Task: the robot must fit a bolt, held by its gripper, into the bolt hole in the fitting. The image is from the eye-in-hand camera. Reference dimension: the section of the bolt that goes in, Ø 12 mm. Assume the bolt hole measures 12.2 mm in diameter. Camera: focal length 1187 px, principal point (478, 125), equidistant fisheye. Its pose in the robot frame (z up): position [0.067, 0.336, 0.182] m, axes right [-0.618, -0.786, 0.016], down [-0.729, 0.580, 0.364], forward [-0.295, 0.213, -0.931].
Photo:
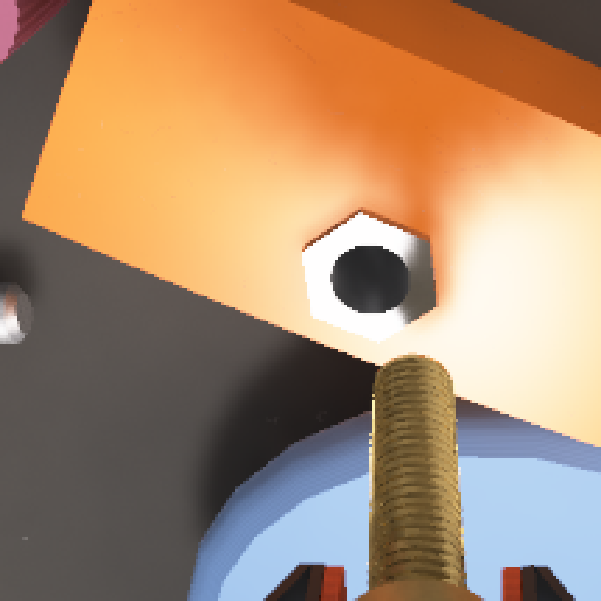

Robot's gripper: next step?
Swing the bolt's rear end 3° left and 3° closer to the camera, pivoting on its tip. Shift the bolt 7.9 mm left and 10.2 mm closer to the camera. Then push it straight in.
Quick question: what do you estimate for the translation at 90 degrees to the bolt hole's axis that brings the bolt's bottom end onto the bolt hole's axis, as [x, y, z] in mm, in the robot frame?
[12.8, -1.6, 0.0]
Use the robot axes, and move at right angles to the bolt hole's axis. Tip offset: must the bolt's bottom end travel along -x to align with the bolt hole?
No
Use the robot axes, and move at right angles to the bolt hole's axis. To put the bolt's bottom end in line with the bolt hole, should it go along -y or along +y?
-y
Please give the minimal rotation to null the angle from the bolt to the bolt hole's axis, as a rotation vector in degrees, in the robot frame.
[0, 4, 0]
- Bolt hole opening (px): (369, 280)
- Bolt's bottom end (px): (413, 384)
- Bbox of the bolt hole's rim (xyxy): [329, 244, 410, 314]
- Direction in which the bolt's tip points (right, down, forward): [-0.06, -0.41, 0.91]
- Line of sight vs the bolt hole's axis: 29°
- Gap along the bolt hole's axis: 11.9 mm
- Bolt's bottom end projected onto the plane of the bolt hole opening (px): (415, 342)
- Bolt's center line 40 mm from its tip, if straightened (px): (402, 568)
